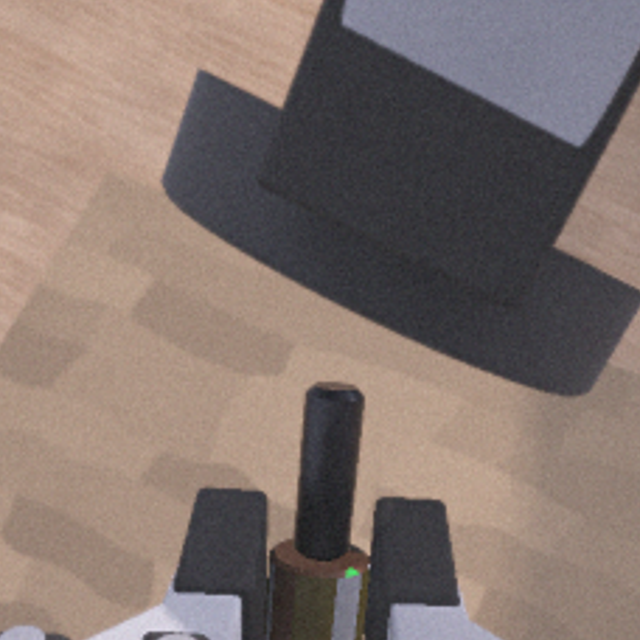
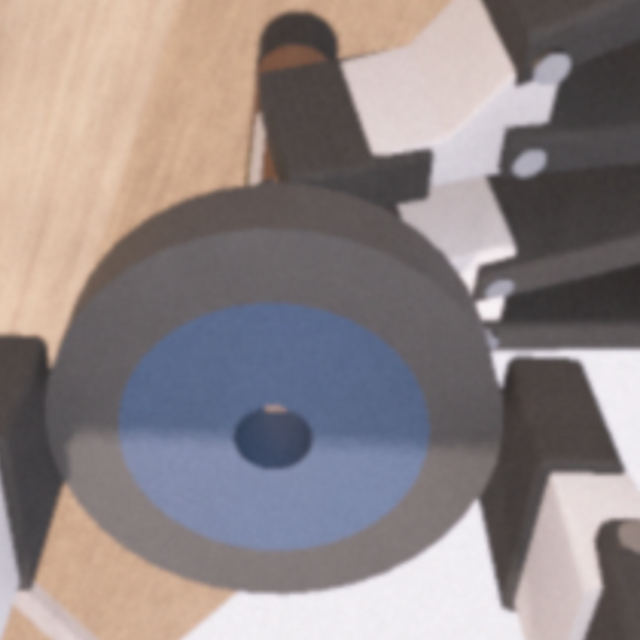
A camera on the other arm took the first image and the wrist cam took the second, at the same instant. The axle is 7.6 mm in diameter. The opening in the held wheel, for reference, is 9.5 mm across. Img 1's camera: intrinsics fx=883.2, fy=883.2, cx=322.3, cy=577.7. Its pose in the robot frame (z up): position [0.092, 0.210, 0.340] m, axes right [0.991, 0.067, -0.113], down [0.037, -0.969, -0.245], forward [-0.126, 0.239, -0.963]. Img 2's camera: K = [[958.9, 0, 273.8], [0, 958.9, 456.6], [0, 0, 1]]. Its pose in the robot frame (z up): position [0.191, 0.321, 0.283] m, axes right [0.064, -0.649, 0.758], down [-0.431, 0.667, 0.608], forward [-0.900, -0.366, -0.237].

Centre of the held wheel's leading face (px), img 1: [379, 288]
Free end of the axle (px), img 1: [336, 386]
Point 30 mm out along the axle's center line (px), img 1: [361, 113]
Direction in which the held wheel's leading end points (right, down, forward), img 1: [-0.41, 0.81, 0.41]
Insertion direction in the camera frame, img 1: [-0.09, 0.92, 0.39]
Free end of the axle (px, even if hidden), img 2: [276, 328]
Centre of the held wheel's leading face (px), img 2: [275, 380]
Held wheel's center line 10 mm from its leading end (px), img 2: [273, 427]
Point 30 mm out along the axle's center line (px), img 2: [261, 518]
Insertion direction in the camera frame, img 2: [0.06, -0.85, 0.52]
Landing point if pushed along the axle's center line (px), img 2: [281, 309]
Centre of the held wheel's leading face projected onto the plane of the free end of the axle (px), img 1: [368, 390]

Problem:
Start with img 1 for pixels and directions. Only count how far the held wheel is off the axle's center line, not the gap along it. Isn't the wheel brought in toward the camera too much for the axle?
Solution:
Yes

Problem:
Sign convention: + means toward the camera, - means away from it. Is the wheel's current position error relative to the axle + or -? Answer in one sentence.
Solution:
The error is +.

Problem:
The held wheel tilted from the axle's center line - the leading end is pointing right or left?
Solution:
Left

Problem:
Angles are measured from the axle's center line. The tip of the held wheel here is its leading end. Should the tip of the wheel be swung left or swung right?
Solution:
It should be swung right.

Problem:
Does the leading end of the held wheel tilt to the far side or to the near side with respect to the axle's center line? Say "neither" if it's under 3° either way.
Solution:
neither

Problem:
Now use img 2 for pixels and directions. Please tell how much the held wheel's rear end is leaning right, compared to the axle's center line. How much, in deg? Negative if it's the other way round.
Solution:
1

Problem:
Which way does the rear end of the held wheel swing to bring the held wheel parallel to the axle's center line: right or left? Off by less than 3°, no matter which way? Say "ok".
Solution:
ok
